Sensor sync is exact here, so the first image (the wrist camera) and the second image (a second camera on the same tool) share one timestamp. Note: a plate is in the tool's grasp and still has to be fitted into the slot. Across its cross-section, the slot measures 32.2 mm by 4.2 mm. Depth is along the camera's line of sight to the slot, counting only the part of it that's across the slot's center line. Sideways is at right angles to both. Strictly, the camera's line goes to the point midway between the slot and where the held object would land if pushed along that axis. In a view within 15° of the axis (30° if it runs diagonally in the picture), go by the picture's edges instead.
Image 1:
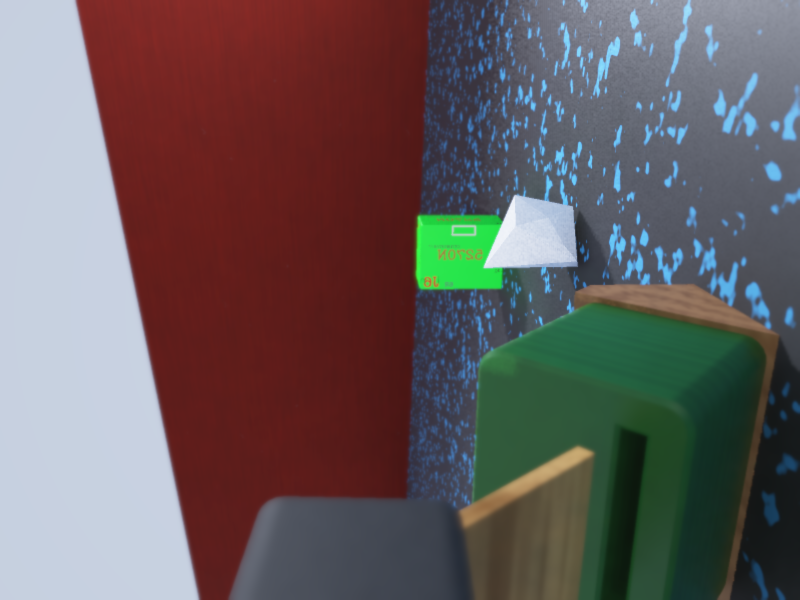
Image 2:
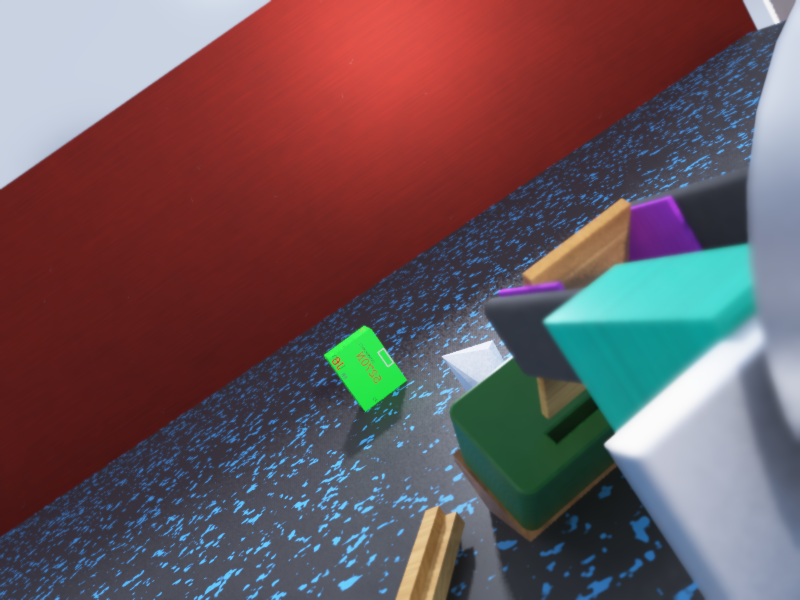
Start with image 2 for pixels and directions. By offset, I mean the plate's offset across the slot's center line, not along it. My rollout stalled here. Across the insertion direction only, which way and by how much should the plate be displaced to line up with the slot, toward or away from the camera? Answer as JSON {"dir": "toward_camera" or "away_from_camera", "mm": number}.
{"dir": "toward_camera", "mm": 2.1}

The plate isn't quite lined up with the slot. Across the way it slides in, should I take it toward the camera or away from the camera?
toward

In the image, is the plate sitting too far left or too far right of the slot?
Left

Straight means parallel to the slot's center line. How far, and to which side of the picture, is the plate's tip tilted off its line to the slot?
4° to the right

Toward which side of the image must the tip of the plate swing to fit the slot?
Left

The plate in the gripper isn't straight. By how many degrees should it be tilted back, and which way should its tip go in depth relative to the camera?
5°, tip away from the camera

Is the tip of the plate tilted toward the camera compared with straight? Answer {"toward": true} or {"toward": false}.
{"toward": true}
